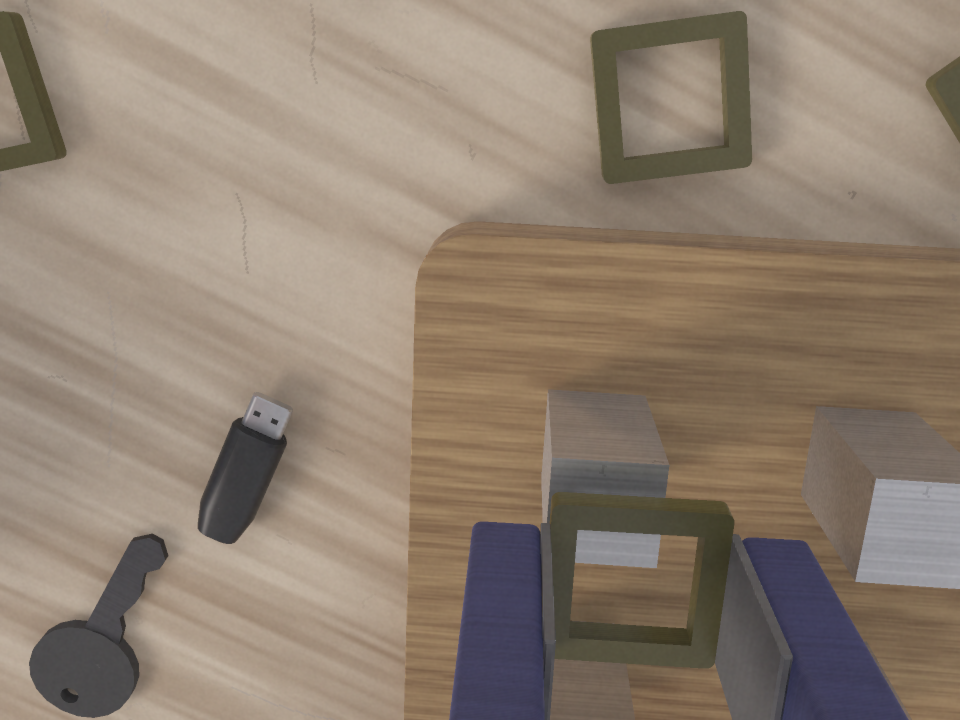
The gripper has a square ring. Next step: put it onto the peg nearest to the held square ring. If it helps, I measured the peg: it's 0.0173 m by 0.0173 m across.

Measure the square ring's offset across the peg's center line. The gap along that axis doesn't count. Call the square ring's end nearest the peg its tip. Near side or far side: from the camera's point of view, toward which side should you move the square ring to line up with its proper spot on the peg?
Near side
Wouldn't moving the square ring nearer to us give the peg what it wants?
Yes
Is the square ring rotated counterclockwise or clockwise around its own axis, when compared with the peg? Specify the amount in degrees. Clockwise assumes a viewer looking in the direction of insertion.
1 degree counterclockwise
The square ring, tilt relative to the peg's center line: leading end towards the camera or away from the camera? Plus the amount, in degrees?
0 degrees
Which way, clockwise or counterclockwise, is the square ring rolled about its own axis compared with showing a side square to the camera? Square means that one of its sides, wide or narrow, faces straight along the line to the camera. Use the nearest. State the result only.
clockwise
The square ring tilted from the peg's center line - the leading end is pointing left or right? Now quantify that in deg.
0 degrees
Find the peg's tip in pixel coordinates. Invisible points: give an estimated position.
(605, 513)
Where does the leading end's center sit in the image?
(632, 572)
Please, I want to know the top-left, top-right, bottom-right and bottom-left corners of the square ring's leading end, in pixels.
(551, 490), (729, 500), (708, 651), (541, 640)
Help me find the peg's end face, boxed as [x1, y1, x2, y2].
[543, 457, 669, 568]
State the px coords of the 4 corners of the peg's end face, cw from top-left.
(551, 457), (669, 465), (656, 568), (543, 560)
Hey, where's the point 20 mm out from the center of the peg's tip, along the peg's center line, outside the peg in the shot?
(617, 586)
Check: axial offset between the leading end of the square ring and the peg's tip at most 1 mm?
no
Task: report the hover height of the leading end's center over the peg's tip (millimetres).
4
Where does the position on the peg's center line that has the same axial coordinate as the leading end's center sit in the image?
(607, 525)
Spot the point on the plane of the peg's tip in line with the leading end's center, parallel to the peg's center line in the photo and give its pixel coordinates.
(629, 559)
